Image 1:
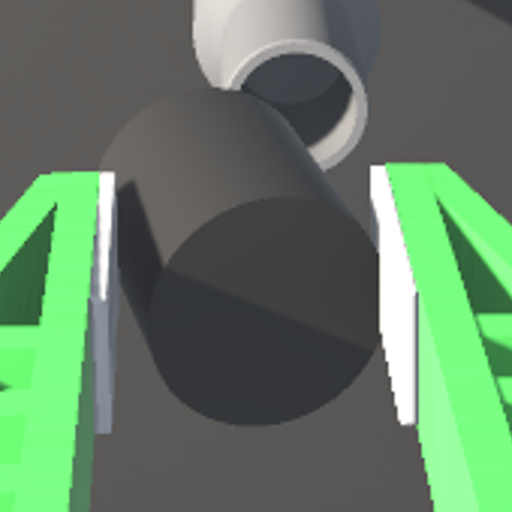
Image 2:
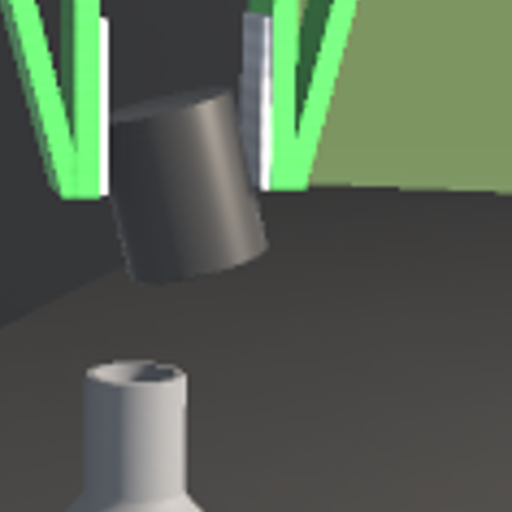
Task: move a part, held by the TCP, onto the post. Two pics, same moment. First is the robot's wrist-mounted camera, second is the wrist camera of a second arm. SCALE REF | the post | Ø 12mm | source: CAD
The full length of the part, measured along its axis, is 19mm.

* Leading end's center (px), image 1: (200, 189)
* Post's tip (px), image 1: (296, 110)
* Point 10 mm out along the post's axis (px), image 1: (301, 160)
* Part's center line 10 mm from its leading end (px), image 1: (234, 249)
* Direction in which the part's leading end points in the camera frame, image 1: [-0.23, -0.21, 0.95]
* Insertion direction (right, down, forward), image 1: [0.01, -0.21, 0.98]
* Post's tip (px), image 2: (135, 373)
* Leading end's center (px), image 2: (198, 263)
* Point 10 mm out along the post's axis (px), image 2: (136, 290)
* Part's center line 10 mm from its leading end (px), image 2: (179, 182)
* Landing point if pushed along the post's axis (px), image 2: (197, 368)
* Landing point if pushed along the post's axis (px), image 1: (200, 122)
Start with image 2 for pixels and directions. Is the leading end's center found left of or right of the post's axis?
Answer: Right
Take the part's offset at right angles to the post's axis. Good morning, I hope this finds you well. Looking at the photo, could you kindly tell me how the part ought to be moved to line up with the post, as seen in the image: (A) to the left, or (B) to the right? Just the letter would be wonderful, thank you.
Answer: A
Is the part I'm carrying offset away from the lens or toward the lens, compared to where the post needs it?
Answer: It's offset away from the lens.
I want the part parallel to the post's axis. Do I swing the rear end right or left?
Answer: Right
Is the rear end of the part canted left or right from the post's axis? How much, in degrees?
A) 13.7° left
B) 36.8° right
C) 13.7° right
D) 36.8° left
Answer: A
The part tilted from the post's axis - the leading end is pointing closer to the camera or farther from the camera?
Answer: Farther
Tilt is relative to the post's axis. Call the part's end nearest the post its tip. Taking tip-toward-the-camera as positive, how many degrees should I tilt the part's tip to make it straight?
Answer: 2.1 degrees
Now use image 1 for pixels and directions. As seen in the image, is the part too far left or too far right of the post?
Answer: Too far left
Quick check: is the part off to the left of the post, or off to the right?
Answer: It's off to the left.
